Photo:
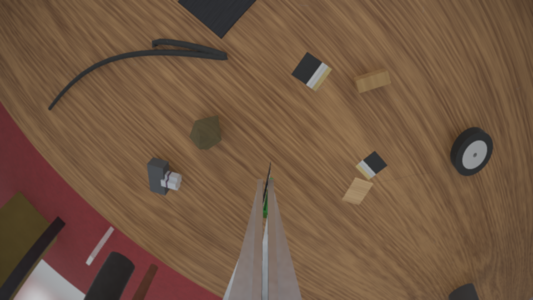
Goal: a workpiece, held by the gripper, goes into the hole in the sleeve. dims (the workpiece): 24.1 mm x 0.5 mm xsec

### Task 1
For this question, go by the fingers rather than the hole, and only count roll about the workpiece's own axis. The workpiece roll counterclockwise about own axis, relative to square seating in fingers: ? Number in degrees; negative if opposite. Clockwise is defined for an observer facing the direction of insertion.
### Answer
-11

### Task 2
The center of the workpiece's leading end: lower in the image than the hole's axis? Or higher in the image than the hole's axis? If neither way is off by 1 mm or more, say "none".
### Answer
Lower

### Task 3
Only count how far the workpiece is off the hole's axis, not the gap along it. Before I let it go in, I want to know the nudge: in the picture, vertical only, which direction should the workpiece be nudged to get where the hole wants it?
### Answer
Up
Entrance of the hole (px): (267, 194)
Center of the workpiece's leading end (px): (266, 191)
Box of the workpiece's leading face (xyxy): [262, 175, 270, 207]
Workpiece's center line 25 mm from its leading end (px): (266, 179)
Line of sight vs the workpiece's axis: 16°
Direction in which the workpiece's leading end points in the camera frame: [-0.01, 0.43, 0.91]
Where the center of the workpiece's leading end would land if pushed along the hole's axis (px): (266, 198)
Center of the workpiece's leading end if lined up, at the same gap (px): (267, 186)
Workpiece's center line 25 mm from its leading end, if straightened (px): (266, 179)
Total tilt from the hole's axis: 0°
